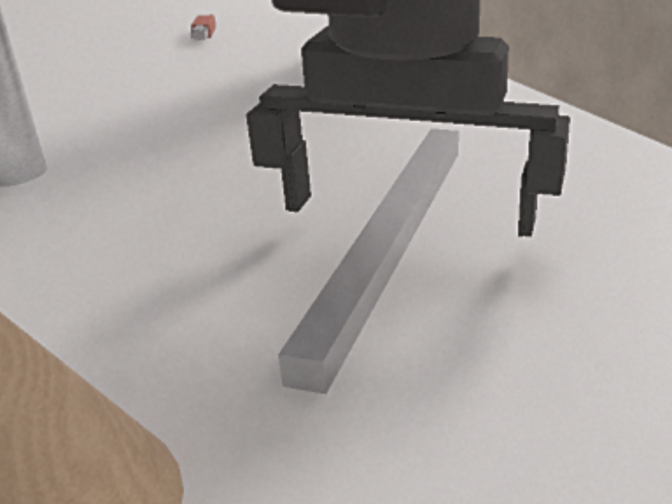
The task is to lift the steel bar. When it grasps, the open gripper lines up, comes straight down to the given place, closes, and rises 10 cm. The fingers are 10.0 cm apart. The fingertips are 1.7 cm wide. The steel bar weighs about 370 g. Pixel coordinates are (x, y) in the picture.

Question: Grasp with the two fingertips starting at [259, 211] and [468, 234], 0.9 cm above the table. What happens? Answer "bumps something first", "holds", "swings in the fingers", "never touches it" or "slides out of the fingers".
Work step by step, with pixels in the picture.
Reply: Way in: clear.
The fingers overlap it by 0.5 cm from their tips.
Width at the pads: 1.5 cm
Once gripped, the pads press on it head-on.
Weight: about 370 g
Center of mass: [391, 229], 0.1 cm horizontally from the middle of where it's gripped
The pads can hold that.
Answer: holds
